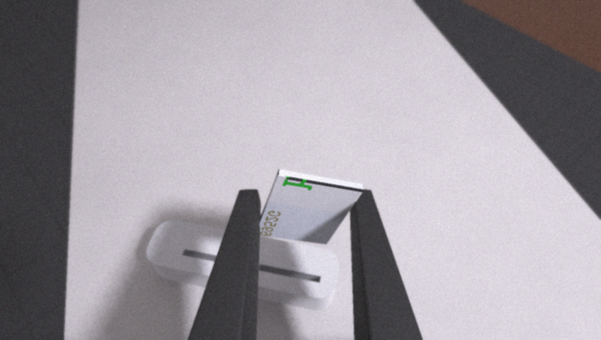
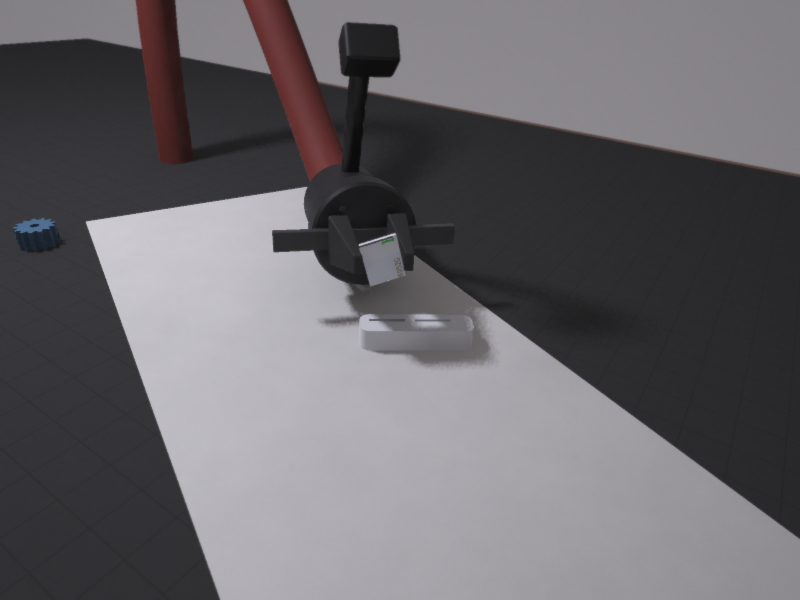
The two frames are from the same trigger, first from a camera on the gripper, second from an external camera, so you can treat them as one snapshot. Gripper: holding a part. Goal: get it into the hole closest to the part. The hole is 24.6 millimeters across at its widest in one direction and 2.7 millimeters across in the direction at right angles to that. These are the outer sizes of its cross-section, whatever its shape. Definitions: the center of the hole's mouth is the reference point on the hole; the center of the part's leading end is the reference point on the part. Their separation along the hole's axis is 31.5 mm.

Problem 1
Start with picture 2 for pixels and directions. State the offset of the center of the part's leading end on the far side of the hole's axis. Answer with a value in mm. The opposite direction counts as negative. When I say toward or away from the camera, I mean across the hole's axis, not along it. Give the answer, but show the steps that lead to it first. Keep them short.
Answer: Picture 2: bottom at (387, 280), hole at (387, 320)
Picture 1: bottom at (291, 237), hole at (289, 273)
Let g be the gap along the axis, d the offset away from picture 2's camera, and s the offset to the right in picture 2
s ≈ -0.8 mm
In picture 2 it looks 26.0 mm out along the axis: 0.83 g + 0.55 d = 26.0
In picture 1 it looks 11.4 mm out along the axis: 0.35 g - 0.89 d + 0.28 s = 11.4
Solving: g = 31.7 mm, d = -0.6 mm
So: -0.6
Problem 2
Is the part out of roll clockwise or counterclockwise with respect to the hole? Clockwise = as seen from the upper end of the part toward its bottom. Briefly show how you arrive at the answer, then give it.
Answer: Across its bottom, its midline runs from (370, 285) to (405, 274)
Matched to the hole, that would run from (369, 283) to (405, 276)
So it's rolled about 11° counterclockwise
So: Counterclockwise
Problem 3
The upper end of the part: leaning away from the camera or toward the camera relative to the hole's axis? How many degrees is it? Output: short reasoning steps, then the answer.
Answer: Bottom at (387, 280)
30 mm back along its center line: (377, 242)
If it were straight, that would be at (389, 238)
The difference has a component of 2.7 px toward the camera
At about 0.7 px/mm, that's 2.7 / 0.7 = 3.9 mm
Its upper end leans asin(3.9 / 30) = 7° that way, so its bottom points away from the camera
So: Toward, 7°
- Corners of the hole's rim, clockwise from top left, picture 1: (260, 264), (321, 276), (319, 282), (258, 270)
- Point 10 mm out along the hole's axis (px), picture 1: (289, 263)
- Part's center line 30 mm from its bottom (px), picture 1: (320, 183)
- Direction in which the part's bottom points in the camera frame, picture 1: [-0.28, 0.62, 0.73]
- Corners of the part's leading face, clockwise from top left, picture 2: (369, 285), (404, 273), (405, 275), (370, 286)
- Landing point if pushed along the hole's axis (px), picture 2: (385, 320)
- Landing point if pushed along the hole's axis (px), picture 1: (291, 272)
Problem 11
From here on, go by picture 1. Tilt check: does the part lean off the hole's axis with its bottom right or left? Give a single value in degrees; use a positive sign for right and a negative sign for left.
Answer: -15
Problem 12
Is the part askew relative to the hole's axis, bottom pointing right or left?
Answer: Left
